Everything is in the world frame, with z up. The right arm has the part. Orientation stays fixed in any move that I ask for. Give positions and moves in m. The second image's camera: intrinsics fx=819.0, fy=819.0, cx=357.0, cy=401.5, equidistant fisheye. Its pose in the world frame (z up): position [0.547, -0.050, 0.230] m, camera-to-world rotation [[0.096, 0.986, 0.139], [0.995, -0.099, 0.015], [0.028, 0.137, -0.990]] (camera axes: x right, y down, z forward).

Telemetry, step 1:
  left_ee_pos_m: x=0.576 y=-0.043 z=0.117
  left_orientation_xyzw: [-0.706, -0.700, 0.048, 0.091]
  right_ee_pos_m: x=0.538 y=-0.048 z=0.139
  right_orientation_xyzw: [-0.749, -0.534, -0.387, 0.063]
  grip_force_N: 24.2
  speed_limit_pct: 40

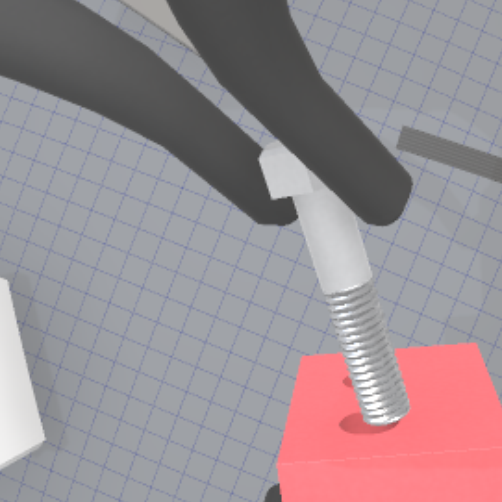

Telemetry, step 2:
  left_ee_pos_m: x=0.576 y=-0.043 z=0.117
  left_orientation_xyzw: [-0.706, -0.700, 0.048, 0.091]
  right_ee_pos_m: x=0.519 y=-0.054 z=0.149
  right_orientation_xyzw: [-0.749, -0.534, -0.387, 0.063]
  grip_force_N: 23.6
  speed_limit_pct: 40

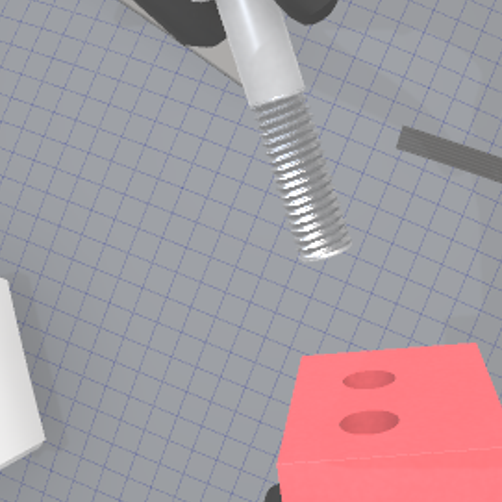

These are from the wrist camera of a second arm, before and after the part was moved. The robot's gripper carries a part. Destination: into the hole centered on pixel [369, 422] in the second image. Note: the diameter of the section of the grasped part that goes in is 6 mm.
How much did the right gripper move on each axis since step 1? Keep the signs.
x=-0.019 y=-0.006 z=0.010
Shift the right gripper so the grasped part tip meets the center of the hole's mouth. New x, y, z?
x=0.539 y=-0.051 z=0.139
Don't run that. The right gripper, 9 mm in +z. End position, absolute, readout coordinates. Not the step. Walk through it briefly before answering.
Now at x=0.519 y=-0.054 z=0.149
Move by x=0.000 y=0.000 z=0.009
x: 0.519 + 0.000 = 0.519
y: -0.054 + 0.000 = -0.054
z: 0.149 + 0.009 = 0.158
Answer: x=0.519 y=-0.054 z=0.158
